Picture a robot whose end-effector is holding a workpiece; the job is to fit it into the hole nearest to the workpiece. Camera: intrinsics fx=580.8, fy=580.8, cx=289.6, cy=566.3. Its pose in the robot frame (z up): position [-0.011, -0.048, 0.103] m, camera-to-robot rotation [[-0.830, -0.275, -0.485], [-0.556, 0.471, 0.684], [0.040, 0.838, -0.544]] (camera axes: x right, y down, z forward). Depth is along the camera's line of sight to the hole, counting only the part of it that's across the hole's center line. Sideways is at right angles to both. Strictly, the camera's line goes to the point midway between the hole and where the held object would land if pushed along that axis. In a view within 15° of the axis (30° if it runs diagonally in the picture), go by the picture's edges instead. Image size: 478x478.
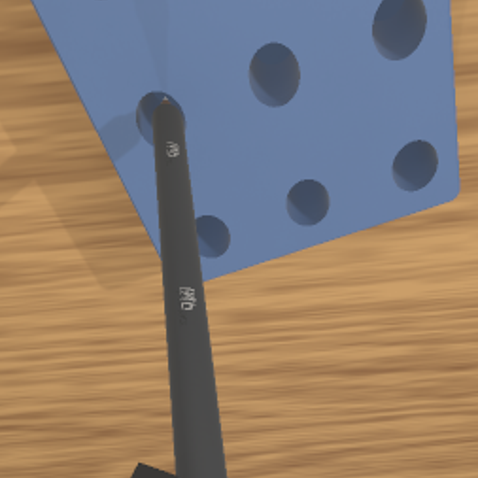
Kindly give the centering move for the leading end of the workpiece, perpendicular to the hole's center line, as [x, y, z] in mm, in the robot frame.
[-1.0, 5.2, 0.0]

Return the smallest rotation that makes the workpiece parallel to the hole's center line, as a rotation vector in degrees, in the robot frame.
[-2, 7, 0]

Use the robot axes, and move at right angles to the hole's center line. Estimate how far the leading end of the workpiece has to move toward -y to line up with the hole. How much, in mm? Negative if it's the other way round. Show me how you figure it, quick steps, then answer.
Move to the right ≈ -0.1 mm, along [-0.98, -0.20, 0.00]
Move away from the viewer ≈ 5.3 mm, along [-0.20, 0.98, 0.00]
y: -0.1 × -0.2 + 5.3 × 0.98 = 5.2 mm
Answer: -5.2

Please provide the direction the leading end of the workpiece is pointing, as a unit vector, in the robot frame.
[0.12, 0.03, -0.99]

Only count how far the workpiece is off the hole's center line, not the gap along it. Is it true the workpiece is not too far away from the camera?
Yes

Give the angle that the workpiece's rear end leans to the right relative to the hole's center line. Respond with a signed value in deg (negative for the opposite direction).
7

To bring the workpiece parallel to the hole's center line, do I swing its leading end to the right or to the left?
right
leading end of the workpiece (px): (165, 99)
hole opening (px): (161, 121)
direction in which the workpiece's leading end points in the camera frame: [-0.15, -0.85, 0.50]
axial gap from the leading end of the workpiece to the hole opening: 0.2 mm
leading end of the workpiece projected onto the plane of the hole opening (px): (165, 98)
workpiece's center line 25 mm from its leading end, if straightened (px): (157, 141)
